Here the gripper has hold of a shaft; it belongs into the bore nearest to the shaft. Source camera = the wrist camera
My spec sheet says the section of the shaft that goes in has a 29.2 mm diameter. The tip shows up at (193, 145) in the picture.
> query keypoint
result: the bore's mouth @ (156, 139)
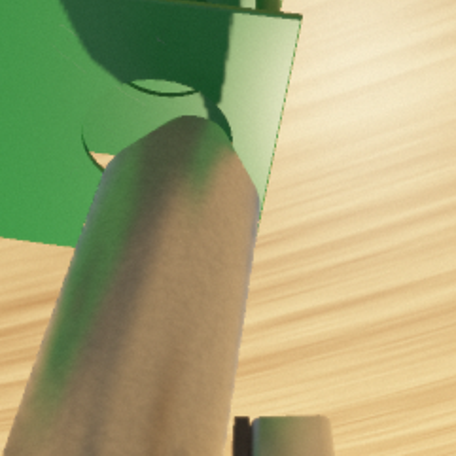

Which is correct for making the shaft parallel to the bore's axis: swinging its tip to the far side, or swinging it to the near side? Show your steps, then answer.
If it were straight, the shaft would be seen about 42° from end-on
It's seen about 37° from end-on
Its tail end leans 42 - 37 = 5° to the near side, so its tip points to the far side
Final answer: near side

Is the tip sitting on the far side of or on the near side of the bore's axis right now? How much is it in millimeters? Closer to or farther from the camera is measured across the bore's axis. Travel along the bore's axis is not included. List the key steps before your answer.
Tip at (193, 145), bore at (156, 139)
Gap along the axis ≈ 7.4 mm
Pushed straight in, it lands at (195, 120)
Its miss has a component of 22.0 px to the near side
Scale that way ≈ 3.74 px/mm
Offset = 22.0 / 3.74 = 5.9 mm
Final answer: near side, 5.9 mm

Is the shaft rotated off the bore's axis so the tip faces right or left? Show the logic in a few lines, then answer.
Tip at (193, 145)
50 mm back along its center line: (145, 333)
If it were straight, that would be at (181, 355)
The difference has a component of 36.9 px left
At about 6.48 px/mm, that's 36.9 / 6.48 = 5.7 mm
Its tail end leans asin(5.7 / 50) = 7° that way, so its tip points right
Final answer: right

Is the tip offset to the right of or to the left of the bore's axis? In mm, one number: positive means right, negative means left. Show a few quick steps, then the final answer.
Tip at (193, 145), bore at (156, 139)
Gap along the axis ≈ 7.4 mm
Pushed straight in, it lands at (195, 120)
Its miss has a component of 37.0 px right
Scale that way ≈ 5.01 px/mm
Offset = 37.0 / 5.01 = 7.4 mm
Final answer: 7.4

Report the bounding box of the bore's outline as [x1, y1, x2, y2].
[81, 79, 232, 193]

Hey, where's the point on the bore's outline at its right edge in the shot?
(232, 146)
